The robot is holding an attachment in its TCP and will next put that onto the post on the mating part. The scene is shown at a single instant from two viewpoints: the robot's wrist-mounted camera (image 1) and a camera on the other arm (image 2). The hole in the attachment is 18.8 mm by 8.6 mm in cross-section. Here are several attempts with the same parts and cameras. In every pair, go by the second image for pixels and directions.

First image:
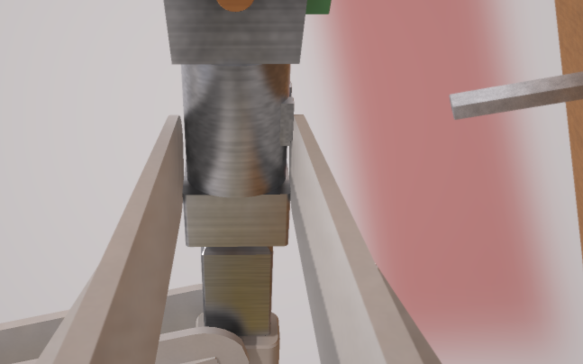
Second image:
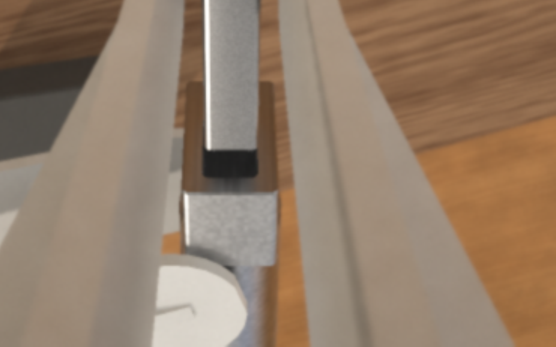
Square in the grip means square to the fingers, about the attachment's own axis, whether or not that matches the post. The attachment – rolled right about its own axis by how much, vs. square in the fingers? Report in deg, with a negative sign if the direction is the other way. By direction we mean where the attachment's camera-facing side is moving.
0
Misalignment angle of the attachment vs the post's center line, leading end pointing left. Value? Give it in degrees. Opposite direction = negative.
0
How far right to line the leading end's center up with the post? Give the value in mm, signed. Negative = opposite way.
0.2
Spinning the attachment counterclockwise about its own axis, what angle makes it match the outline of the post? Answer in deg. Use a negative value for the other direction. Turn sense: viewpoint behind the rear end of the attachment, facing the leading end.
0
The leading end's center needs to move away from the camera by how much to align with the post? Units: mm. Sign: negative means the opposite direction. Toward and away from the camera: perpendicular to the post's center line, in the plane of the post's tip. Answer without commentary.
0.0
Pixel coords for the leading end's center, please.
[230, 133]
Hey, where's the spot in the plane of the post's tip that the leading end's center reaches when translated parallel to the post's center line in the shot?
[230, 113]

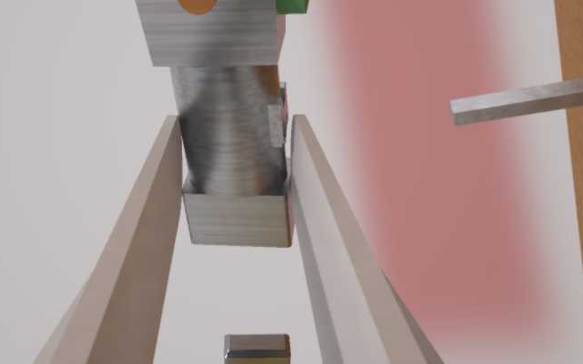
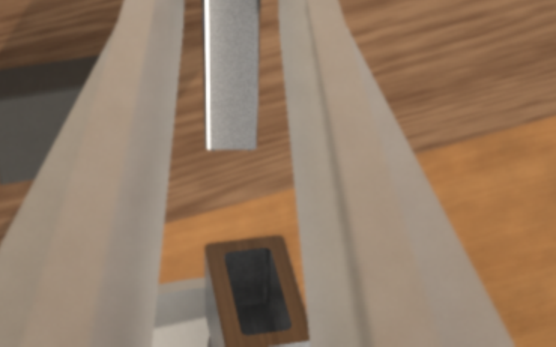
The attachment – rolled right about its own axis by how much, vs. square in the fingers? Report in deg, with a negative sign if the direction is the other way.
10
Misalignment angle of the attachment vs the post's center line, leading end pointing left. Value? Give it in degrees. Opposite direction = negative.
0
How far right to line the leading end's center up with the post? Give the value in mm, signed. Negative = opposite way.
-4.4
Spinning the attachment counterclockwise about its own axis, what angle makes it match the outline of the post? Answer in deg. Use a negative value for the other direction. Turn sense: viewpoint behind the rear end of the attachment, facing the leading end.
10
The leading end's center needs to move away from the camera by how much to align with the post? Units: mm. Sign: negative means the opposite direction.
3.3
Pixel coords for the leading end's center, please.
[256, 289]
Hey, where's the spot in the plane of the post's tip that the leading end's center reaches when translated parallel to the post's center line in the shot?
[259, 129]

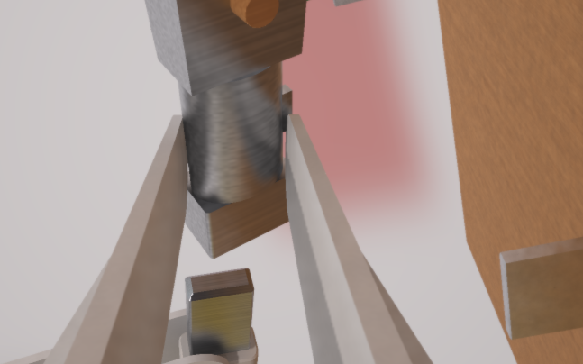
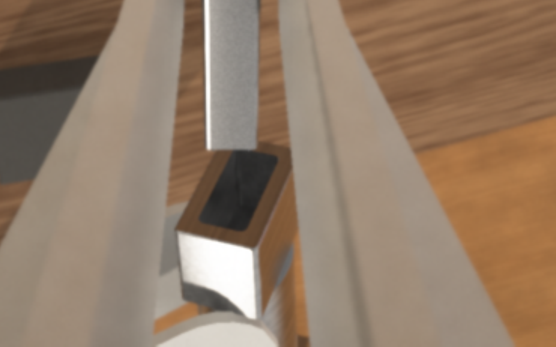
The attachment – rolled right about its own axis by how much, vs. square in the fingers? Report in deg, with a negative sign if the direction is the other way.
-31
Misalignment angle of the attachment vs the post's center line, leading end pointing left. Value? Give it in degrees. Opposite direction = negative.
3
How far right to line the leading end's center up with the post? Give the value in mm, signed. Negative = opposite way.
-1.4
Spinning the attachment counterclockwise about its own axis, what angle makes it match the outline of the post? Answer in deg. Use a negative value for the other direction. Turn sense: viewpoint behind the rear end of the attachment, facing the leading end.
-20
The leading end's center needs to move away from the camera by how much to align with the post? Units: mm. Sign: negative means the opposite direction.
-5.5
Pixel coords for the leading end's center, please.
[239, 188]
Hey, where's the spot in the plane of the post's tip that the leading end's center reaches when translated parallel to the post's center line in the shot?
[240, 89]

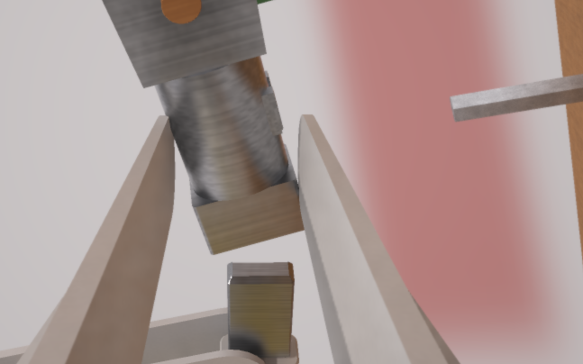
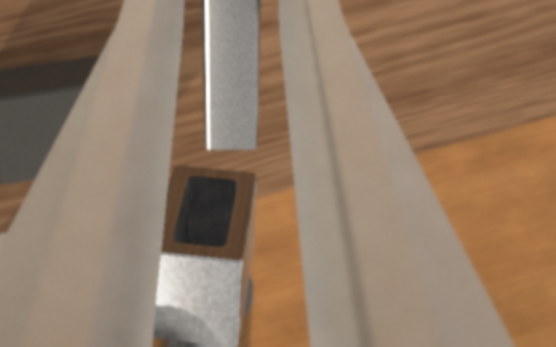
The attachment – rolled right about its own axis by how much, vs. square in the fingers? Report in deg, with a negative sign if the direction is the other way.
-7
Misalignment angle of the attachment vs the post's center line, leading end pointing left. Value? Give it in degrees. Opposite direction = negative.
-2
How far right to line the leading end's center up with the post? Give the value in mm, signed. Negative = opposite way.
4.1
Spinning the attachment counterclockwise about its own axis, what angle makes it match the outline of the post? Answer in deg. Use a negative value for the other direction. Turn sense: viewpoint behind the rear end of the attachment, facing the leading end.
-7
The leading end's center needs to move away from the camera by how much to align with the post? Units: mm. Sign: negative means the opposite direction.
1.5
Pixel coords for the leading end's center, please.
[206, 209]
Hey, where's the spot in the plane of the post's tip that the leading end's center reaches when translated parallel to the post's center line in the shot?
[204, 120]

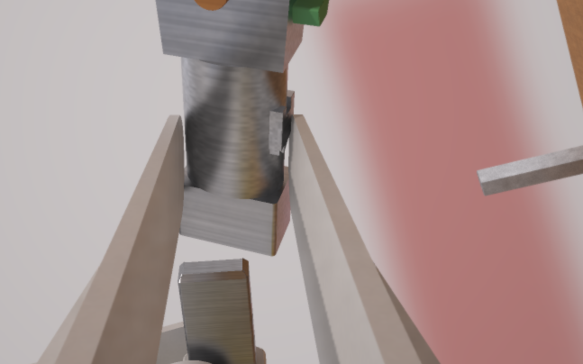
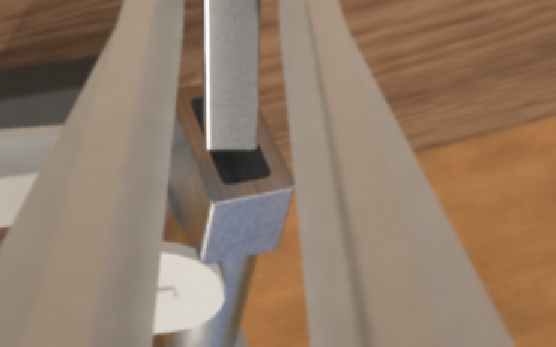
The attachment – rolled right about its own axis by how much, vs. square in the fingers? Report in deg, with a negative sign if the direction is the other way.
19
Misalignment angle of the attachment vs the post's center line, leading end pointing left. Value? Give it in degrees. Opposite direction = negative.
-8
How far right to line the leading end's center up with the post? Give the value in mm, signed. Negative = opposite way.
0.2
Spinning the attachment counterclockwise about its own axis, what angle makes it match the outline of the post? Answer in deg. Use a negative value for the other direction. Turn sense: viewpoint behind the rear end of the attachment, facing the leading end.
19
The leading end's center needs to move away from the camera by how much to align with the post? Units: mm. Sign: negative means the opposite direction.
-6.6
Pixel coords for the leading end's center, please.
[229, 136]
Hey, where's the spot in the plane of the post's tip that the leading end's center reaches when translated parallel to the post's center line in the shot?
[229, 84]
